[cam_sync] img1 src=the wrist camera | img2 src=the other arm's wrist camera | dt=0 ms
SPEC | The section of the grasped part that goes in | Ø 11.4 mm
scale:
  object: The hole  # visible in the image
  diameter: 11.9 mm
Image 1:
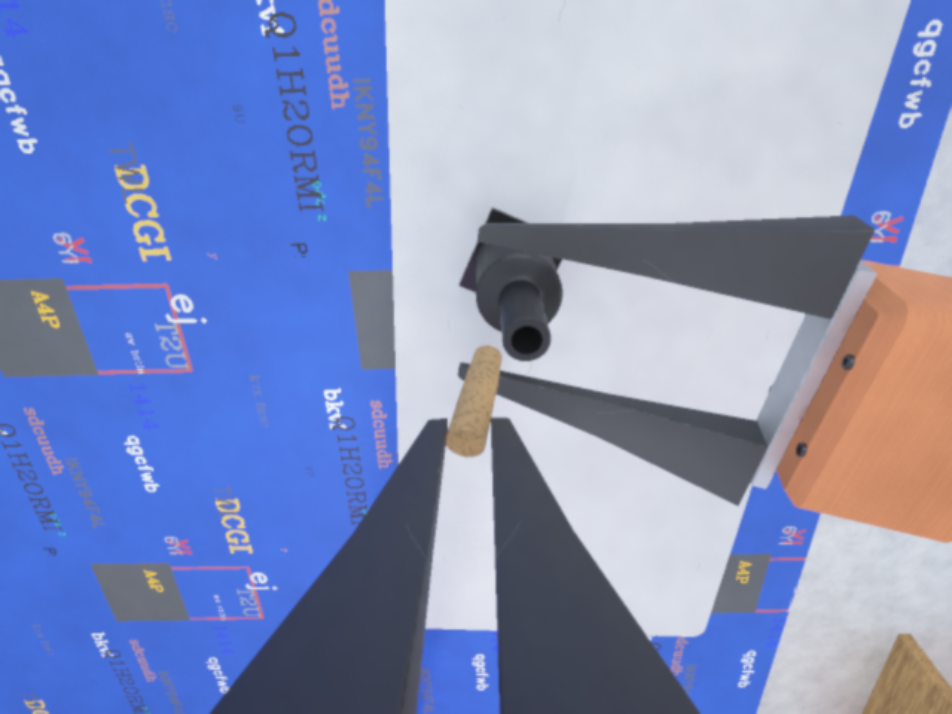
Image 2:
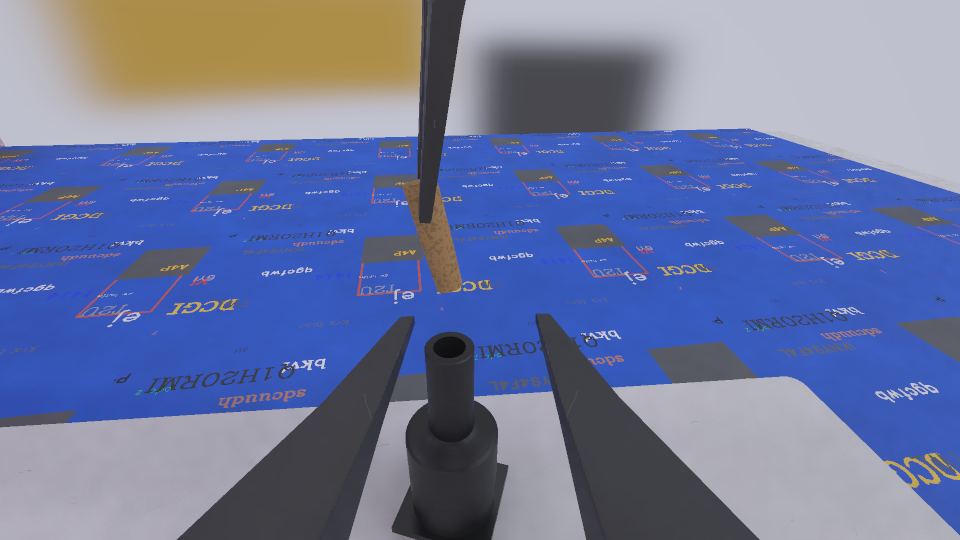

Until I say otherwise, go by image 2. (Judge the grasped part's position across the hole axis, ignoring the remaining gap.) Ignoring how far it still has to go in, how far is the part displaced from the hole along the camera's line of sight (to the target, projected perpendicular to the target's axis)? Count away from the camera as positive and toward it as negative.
+14.7 mm

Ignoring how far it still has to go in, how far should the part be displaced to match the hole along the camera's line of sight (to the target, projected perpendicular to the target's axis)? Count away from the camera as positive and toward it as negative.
-14.7 mm

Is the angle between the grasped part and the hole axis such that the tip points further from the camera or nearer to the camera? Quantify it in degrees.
Nearer, 10 degrees

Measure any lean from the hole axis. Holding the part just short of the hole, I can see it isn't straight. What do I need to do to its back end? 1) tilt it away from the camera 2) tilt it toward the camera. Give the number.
2

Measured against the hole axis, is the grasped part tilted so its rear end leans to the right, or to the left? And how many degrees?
Left, 13 degrees

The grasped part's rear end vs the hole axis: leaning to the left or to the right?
Left
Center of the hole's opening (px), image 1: x=526, y=340
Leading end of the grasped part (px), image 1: x=488, y=356
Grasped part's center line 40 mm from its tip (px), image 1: x=465, y=442
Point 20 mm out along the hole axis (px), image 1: x=531, y=365
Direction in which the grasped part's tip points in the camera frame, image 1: [0.18, -0.63, 0.75]
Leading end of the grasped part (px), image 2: x=450, y=286
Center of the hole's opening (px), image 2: x=449, y=346
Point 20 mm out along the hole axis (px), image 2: x=448, y=301
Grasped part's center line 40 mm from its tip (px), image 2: x=419, y=182
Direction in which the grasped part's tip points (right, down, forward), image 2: [0.23, 0.90, 0.36]
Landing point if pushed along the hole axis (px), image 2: x=450, y=322
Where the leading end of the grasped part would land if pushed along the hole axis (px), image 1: x=487, y=336
